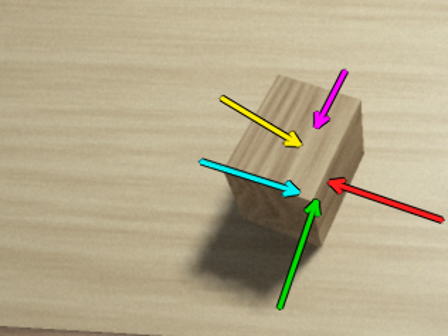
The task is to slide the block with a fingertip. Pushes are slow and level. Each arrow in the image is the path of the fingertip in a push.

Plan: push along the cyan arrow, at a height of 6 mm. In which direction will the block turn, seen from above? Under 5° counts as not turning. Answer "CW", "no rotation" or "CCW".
CCW
